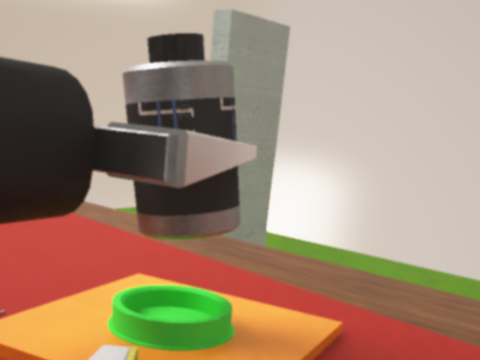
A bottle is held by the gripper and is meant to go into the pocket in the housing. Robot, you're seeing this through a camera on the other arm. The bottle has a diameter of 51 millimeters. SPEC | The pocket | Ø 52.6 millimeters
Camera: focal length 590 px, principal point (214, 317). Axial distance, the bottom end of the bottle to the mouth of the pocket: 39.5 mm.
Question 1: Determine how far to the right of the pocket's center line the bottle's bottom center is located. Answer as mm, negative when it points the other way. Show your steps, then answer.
Bottom at (189, 229), pocket at (173, 301)
Gap along the axis ≈ 39.5 mm
Pushed straight in, it lands at (184, 304)
Its miss has a component of 11.5 px to the right
Scale that way ≈ 1.91 px/mm
Offset = 11.5 / 1.91 = 6.0 mm
=> 6.0

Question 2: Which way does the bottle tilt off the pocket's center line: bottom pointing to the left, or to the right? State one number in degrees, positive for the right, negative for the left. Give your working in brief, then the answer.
Bottom at (189, 229)
50 mm back along its center line: (181, 124)
If it were straight, that would be at (197, 124)
The difference has a component of 15.4 px to the left
At about 2.12 px/mm, that's 15.4 / 2.12 = 7.3 mm
Its top leans asin(7.3 / 50) = 8° that way, so its bottom points to the right
=> 8

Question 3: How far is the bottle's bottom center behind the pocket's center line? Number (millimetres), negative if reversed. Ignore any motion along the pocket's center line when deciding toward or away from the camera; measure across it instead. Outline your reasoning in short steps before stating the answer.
Bottom at (189, 229), pocket at (173, 301)
Gap along the axis ≈ 39.5 mm
Pushed straight in, it lands at (184, 304)
Its miss has a component of 1.9 px toward the viewer
Scale that way ≈ 0.59 px/mm
Offset = 1.9 / 0.59 = 3.2 mm
=> -3.2
